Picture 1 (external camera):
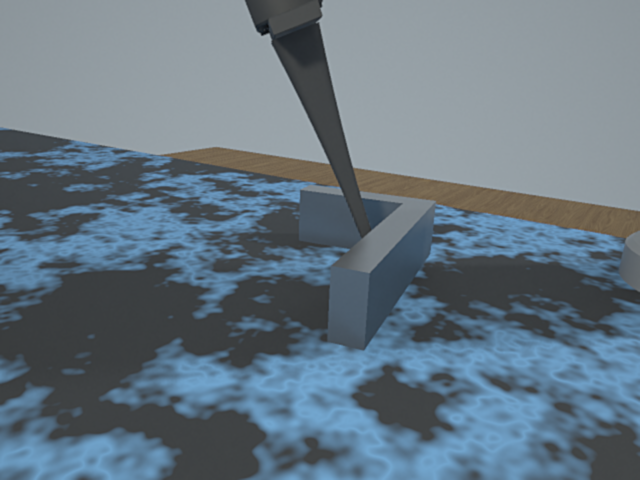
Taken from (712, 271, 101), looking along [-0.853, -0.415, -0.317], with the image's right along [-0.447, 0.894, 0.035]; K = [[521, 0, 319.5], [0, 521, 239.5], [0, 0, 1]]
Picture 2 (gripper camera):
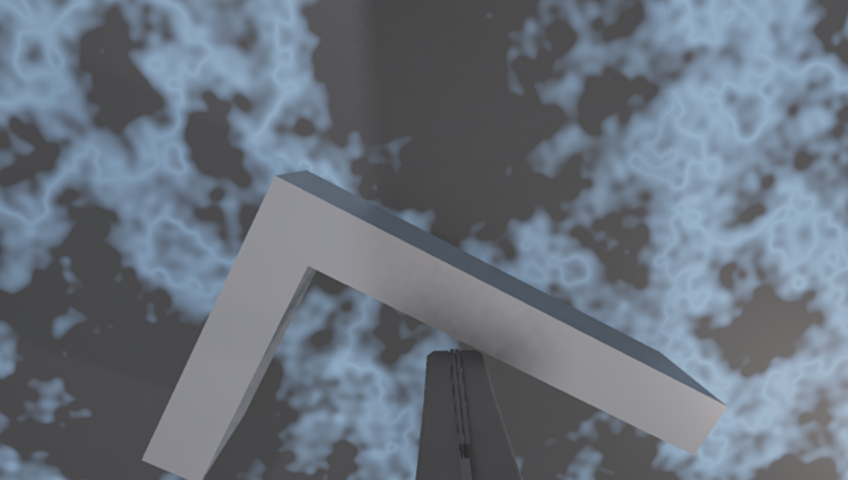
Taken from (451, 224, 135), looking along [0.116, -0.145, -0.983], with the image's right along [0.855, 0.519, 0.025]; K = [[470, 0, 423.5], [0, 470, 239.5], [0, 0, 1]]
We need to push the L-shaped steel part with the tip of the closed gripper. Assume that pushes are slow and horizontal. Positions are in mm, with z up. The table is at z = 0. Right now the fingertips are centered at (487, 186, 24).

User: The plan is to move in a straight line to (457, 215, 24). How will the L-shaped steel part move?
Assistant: It slides, and turns counterclockwise by about 30° (seen from above).

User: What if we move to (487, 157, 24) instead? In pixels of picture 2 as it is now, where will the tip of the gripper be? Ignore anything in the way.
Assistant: (395, 445)

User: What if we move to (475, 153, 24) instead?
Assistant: (347, 439)
